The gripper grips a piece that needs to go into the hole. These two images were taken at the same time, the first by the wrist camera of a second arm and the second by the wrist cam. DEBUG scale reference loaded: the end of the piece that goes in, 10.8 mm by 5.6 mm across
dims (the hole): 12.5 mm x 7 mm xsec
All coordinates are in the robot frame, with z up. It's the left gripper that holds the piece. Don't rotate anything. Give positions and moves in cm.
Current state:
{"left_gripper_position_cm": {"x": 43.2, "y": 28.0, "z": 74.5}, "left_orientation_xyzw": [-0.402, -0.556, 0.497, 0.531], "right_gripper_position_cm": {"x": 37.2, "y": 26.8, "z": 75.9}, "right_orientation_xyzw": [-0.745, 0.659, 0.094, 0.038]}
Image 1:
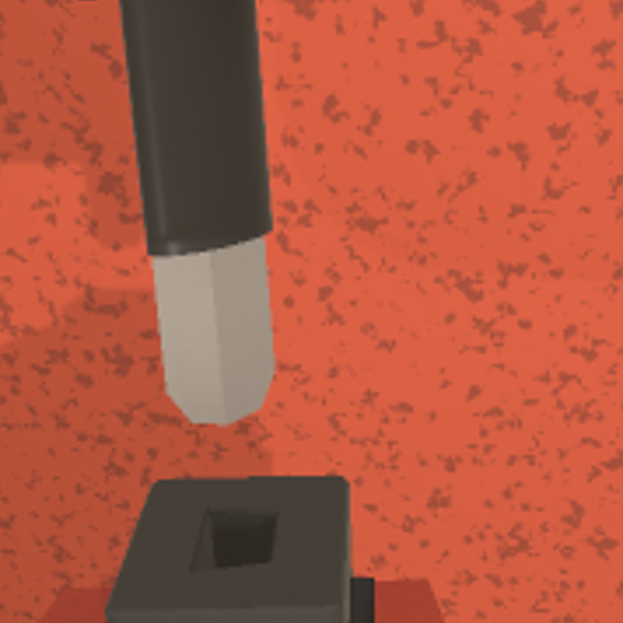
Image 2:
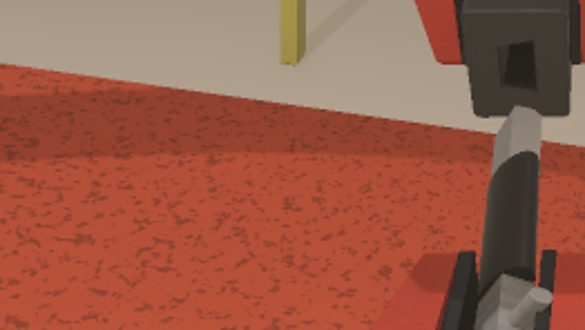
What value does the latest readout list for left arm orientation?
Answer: [-0.402, -0.556, 0.497, 0.531]
